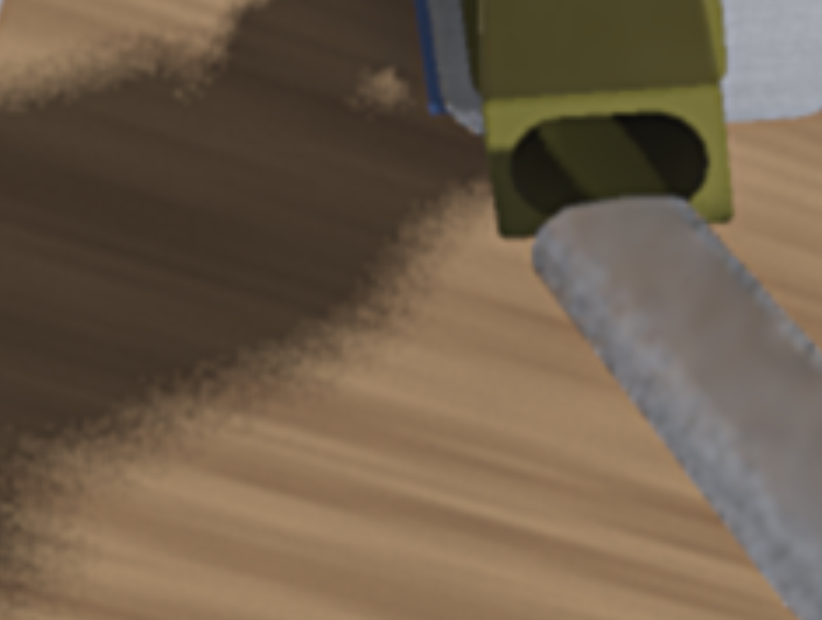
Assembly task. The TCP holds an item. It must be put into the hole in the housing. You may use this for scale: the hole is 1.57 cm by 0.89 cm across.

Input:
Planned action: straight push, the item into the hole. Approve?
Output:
No. Tilt the item's tail end 15° to the left, pivoting on its leading end. Move the item 1.1 mm to the right and 1.4 mm further from the camera. Then slide it straight in.
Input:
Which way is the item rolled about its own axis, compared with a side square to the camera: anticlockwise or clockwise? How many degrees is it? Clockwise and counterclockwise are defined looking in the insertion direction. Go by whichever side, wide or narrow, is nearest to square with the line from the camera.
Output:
clockwise, 30°
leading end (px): (602, 225)
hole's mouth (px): (610, 165)
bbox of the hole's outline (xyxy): [509, 110, 709, 219]
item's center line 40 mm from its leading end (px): (781, 444)
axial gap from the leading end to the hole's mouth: 15.5 mm
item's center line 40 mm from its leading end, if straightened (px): (625, 462)
